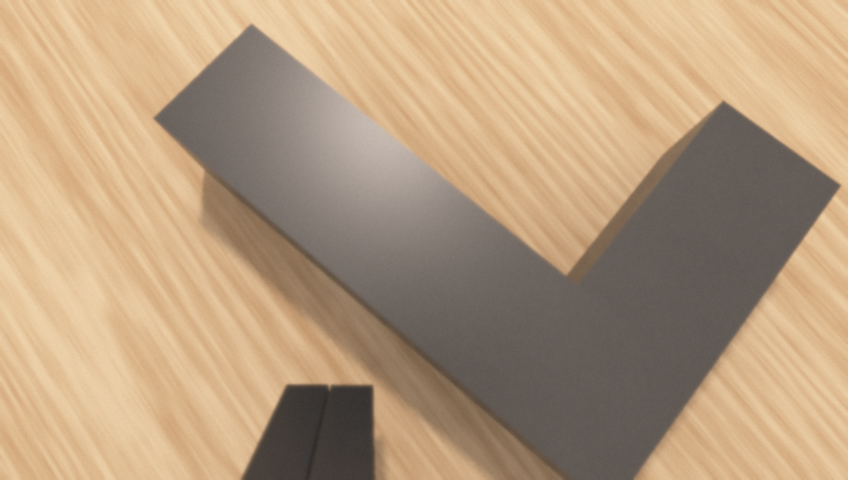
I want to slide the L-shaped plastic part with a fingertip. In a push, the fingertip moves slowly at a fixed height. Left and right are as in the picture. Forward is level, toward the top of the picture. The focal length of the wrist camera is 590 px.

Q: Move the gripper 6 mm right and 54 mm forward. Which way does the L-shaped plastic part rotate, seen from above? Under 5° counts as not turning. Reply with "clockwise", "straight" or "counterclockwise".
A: clockwise
